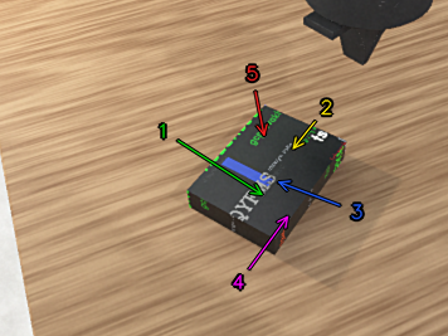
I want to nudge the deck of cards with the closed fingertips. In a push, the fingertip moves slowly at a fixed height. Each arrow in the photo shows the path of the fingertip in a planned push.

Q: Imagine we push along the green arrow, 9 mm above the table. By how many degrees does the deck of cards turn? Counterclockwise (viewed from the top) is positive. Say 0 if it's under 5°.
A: 35
